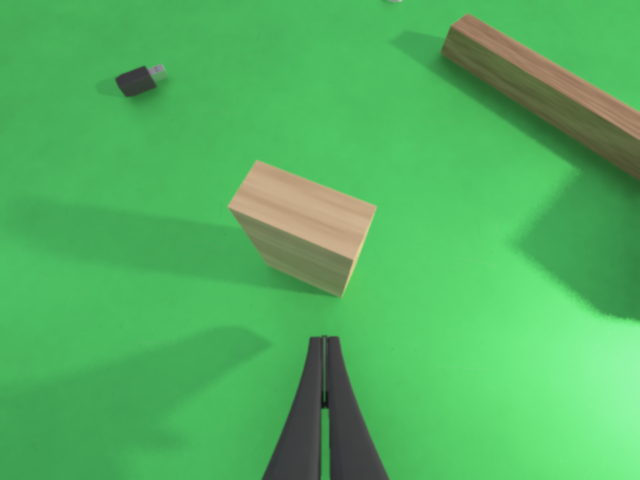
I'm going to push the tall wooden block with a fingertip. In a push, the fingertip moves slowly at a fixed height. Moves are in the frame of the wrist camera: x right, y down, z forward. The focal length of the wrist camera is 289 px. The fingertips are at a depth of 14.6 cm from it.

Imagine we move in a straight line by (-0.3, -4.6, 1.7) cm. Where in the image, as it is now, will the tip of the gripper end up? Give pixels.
(319, 250)

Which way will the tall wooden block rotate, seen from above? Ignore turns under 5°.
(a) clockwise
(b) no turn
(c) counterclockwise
c
